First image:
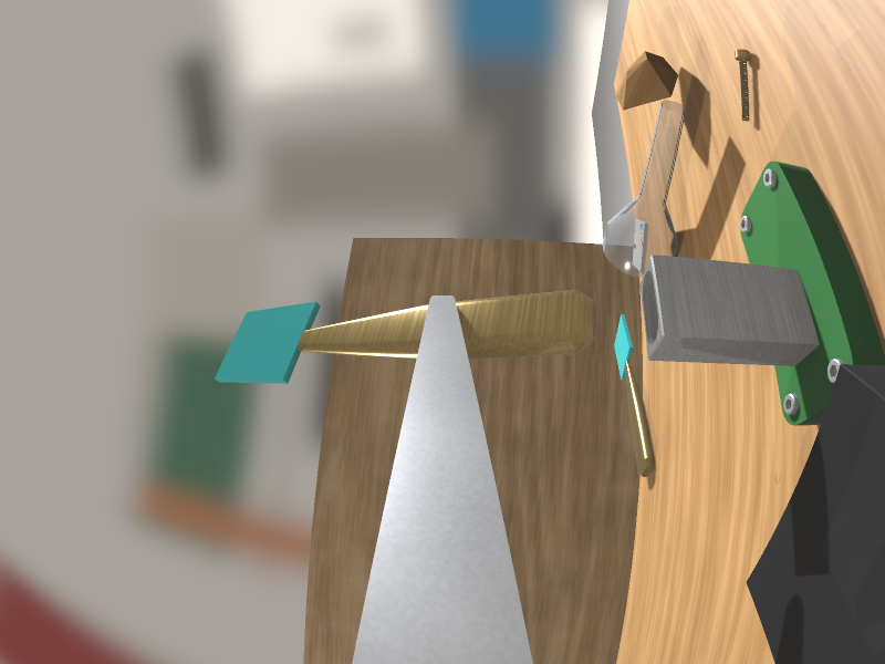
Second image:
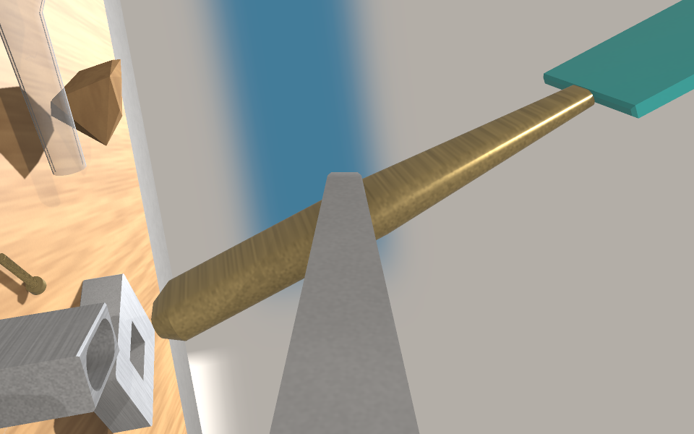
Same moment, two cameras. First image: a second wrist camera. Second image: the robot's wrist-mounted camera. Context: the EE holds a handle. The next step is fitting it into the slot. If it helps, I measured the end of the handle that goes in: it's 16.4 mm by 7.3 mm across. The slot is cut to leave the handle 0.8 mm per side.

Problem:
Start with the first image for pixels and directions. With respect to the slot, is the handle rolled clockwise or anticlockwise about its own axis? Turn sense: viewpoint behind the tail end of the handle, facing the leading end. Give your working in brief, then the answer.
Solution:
Across its leading end, its midline runs from x=593, y=337 to x=594, y=302
Matched to the slot, that would run from x=593, y=339 to x=594, y=301
So it's rolled about 6° anticlockwise
=> Anticlockwise
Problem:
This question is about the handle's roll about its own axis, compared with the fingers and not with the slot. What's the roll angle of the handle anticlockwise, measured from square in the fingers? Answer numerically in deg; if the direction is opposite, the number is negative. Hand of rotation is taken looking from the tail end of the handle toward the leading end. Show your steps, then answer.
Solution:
Across its leading end, its midline runs from x=593, y=337 to x=594, y=302
Square in the fingers, that would run from x=592, y=333 to x=595, y=307
So it's rolled about 18° clockwise
=> -18
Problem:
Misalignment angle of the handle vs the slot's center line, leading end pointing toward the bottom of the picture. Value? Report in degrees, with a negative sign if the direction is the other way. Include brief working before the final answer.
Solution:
Leading end at x=594, y=319
50 mm back along its center line: x=406, y=333
If it were straight, that would be at x=380, y=310
The difference has a component of 24.8 px toward the bottom of the picture
At about 3.94 px/mm, that's 24.8 / 3.94 = 6.3 mm
Its tail end leans asin(6.3 / 50) = 7° that way, so its leading end points toward the top of the picture
=> -7
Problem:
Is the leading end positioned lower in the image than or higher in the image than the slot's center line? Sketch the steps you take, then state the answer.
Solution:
Leading end at x=594, y=319, slot at x=649, y=307
Gap along the axis ≈ 12.0 mm
Pushed straight in, it lands at x=644, y=322
Its miss has a component of 15.7 px toward the bottom of the picture
Scale that way ≈ 4.46 px/mm
Offset = 15.7 / 4.46 = 3.5 mm
=> Lower
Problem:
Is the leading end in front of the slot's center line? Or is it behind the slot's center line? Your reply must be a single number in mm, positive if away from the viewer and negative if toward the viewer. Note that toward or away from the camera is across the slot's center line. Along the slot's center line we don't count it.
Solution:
+4.1
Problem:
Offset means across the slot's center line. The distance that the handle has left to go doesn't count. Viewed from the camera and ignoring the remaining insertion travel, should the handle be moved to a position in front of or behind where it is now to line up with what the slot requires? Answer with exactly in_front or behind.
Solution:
in_front
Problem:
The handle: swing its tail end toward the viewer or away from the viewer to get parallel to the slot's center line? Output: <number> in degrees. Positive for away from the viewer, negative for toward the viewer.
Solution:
-18
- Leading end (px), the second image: x=158, y=319
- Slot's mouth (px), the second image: x=101, y=353
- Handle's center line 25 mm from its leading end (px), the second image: x=278, y=256
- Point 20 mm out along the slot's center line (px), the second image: x=208, y=335
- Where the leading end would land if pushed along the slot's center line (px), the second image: x=92, y=330
